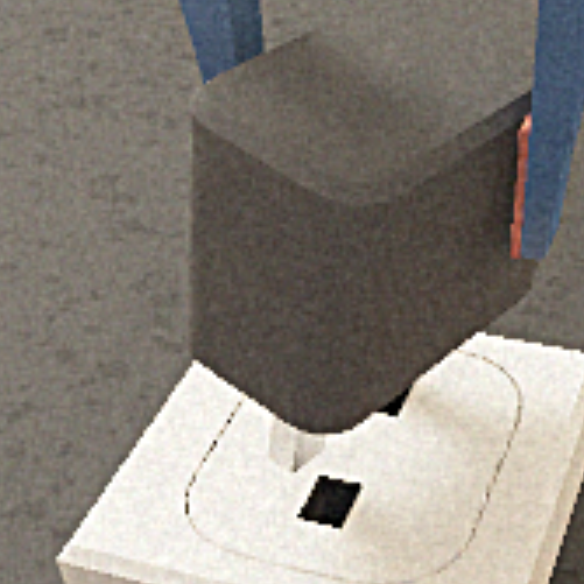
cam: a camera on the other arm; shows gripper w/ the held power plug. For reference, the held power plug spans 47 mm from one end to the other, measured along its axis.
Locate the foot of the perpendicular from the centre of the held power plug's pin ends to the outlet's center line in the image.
[358, 428]
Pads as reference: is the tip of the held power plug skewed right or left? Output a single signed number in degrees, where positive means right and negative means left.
-10
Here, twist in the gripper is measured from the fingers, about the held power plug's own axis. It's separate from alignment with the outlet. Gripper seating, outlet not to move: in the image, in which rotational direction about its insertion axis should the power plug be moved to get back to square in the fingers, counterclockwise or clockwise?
Counterclockwise
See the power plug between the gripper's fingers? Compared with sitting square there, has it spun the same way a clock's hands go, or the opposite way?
It has spun the same way as a clock's hands, by 19°.
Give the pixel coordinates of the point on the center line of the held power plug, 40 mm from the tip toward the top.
[397, 135]
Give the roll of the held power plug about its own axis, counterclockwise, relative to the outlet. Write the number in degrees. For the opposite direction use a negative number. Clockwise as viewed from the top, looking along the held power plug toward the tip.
-19
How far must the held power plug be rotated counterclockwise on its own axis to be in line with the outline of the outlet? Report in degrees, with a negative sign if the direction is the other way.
19
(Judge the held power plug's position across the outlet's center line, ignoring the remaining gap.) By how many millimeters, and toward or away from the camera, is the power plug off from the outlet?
2.8 mm away from the camera.
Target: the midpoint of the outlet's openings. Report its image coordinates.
[359, 445]
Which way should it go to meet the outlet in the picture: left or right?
Right
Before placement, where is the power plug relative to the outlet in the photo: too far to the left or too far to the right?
It's too far to the left.
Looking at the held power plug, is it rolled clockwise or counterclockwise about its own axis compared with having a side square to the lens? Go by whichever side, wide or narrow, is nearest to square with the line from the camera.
clockwise
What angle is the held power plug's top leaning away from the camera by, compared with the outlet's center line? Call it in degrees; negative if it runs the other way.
-3
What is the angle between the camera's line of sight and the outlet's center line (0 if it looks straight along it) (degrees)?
48 degrees
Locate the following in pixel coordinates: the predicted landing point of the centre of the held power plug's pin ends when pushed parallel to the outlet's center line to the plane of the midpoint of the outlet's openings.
[351, 431]
